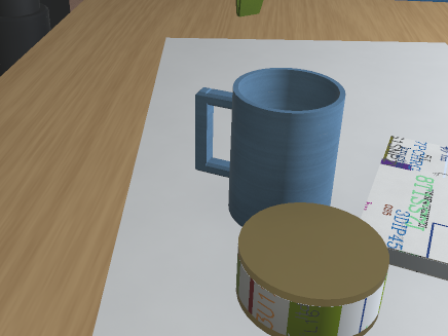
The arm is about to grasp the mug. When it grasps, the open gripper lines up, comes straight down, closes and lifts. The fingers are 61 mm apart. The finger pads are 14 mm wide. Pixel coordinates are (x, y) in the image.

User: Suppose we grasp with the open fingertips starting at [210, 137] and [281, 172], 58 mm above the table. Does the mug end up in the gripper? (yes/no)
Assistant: no
